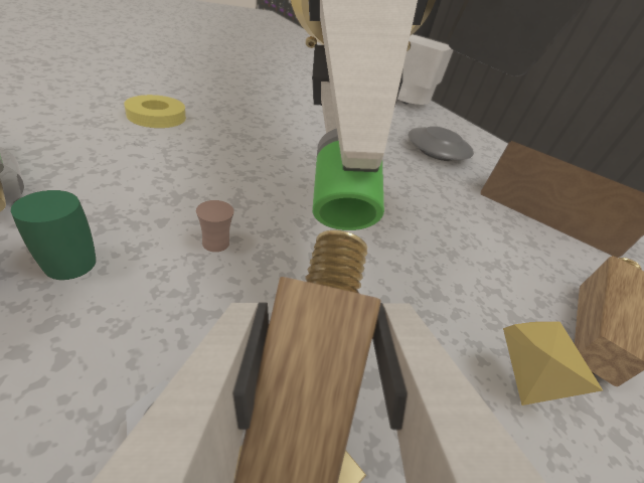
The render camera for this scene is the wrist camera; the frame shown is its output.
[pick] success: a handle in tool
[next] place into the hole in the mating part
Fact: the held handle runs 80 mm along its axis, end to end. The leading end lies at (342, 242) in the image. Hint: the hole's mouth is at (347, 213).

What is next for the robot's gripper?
Tilt the handle's tail end 10 degrees right, pivoting on its leading end. Shift the handle 0.001 m right and 0.002 m closer to the camera. Then guide it straight in.
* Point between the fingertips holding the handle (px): (320, 317)
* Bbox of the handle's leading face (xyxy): [318, 230, 366, 253]
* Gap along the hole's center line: 0.009 m
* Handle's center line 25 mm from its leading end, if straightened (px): (339, 327)
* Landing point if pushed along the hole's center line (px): (343, 217)
